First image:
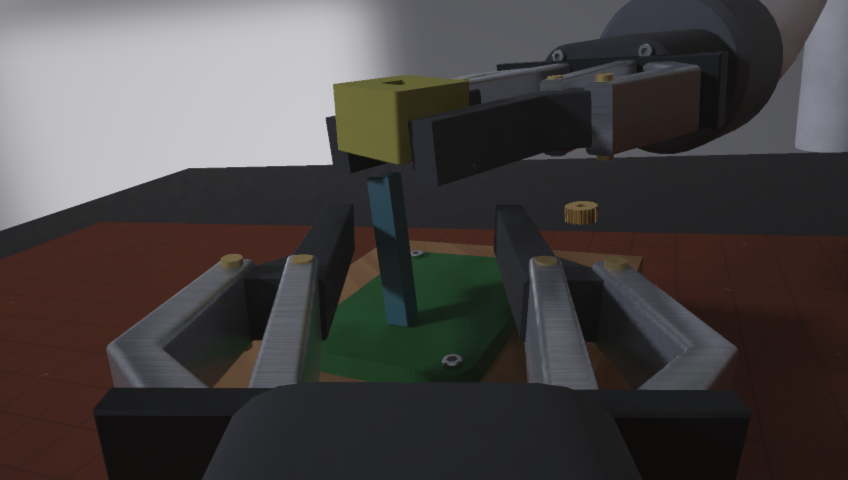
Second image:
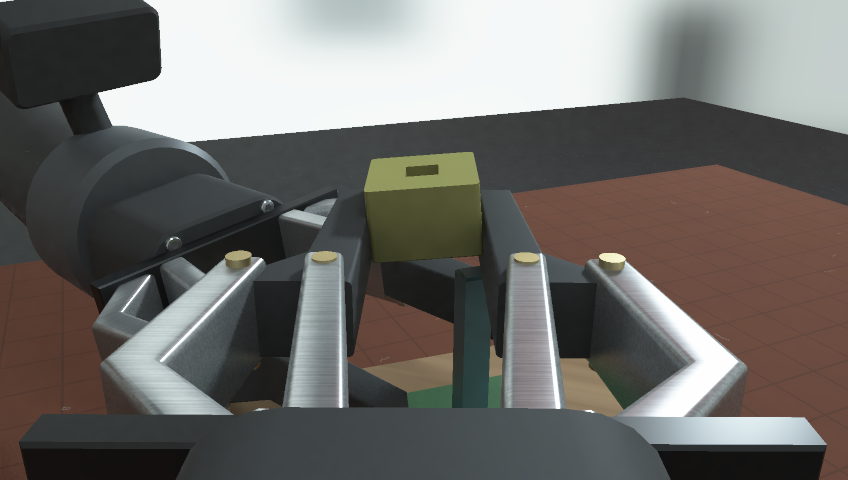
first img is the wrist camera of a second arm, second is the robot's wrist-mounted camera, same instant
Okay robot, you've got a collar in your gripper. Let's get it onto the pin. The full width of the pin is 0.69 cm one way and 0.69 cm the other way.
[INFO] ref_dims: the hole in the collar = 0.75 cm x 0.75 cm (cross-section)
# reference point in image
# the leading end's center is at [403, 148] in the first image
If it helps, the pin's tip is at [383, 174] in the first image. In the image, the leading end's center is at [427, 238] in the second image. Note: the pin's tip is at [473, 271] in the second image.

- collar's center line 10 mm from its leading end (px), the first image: [401, 109]
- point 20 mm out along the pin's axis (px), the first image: [373, 100]
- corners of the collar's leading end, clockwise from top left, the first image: [336, 150], [407, 135], [471, 147], [399, 165]
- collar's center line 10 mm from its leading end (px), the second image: [424, 198]
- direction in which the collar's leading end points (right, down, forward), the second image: [0.08, 0.92, 0.38]
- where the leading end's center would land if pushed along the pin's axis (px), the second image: [427, 269]
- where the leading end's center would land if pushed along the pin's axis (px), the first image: [407, 179]
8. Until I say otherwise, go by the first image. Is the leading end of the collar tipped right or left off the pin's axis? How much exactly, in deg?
4.3° left
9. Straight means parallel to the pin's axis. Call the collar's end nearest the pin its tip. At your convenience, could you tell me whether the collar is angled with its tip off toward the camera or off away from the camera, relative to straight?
Away
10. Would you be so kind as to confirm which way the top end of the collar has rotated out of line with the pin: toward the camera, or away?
Toward
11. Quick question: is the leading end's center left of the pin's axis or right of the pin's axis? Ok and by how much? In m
0.006 m right
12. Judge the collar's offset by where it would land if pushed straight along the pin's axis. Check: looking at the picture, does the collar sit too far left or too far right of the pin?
Too far right
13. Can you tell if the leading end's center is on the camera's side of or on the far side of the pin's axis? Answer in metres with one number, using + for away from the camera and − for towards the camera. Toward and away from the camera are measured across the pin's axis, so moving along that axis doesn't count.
-0.009
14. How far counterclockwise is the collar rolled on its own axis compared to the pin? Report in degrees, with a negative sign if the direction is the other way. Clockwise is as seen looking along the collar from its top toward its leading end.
-19.3
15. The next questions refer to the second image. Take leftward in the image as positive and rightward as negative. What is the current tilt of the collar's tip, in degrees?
-4.8°
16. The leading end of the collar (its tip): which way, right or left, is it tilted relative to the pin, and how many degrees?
Right, 4.8°
